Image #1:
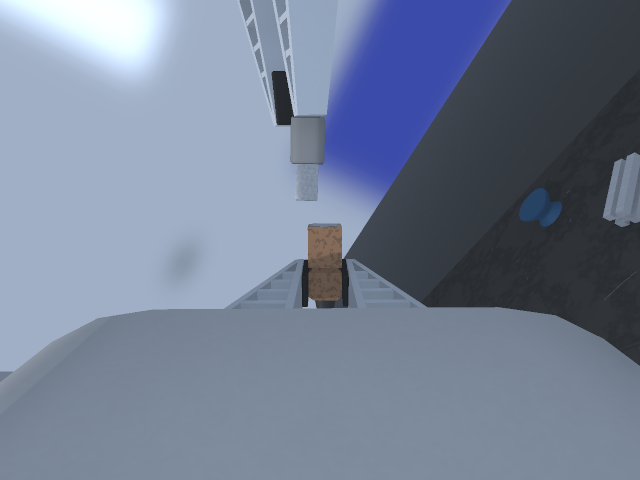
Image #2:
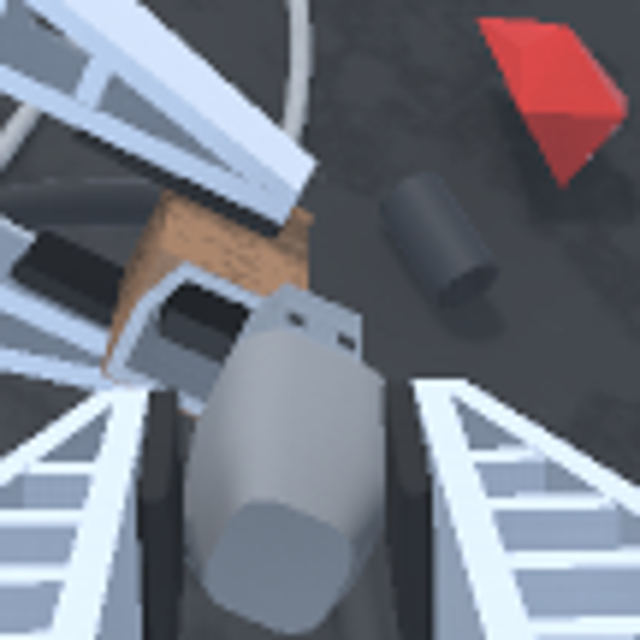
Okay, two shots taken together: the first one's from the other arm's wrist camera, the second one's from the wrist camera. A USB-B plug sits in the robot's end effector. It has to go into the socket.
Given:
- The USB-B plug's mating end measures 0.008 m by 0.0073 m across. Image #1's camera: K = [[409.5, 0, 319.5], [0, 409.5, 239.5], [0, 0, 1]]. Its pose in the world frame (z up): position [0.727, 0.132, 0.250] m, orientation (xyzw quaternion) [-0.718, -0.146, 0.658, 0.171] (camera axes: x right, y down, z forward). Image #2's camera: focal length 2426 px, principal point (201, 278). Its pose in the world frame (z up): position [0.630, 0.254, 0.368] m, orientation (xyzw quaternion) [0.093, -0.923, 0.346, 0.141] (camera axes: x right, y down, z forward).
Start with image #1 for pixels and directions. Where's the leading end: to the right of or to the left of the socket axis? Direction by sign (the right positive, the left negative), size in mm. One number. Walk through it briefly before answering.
Leading end at (306, 200), socket at (324, 225)
Gap along the axis ≈ 7.9 mm
Pushed straight in, it lands at (306, 223)
Its miss has a component of 17.8 px to the left
Scale that way ≈ 3.03 px/mm
Offset = 17.8 / 3.03 = 5.9 mm
Final answer: -5.9

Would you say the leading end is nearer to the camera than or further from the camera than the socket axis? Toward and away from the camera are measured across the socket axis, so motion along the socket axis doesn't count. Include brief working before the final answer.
Image #1: leading end at (306, 200), socket at (324, 225)
Image #2: leading end at (300, 343), socket at (202, 344)
Let g be the gap along the axis, d the offset away from image #1's camera, and s the offset to the right in image #1
s ≈ -5.9 mm
In image #1 it looks 8.3 mm out along the axis: 1.0 g + 0.09 d = 8.3
In image #2 it looks 6.5 mm across the axis (right is positive): 0.96 d - 0.28 s = 6.5
Solving: g = 7.8 mm, d = 5.0 mm
Final answer: further

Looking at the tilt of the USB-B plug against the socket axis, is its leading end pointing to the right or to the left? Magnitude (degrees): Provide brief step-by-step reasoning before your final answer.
Leading end at (306, 200)
20 mm back along its center line: (307, 138)
If it were straight, that would be at (305, 139)
The difference has a component of 2.2 px to the right
At about 3.06 px/mm, that's 2.2 / 3.06 = 0.7 mm
Its tail end leans asin(0.7 / 20) = 2° that way, so its leading end points to the left
Final answer: left, 2°

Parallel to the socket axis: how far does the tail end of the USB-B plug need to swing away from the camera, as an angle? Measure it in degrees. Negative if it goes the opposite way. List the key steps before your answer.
If it were straight, the USB-B plug would be seen about 88° from end-on
It's seen about 88° from end-on
Its tail end leans 88 - 88 = 0°
Final answer: 0
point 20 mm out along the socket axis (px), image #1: (324, 162)
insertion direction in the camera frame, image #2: [0.05, -0.34, 0.94]
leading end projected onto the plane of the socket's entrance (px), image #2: (302, 302)
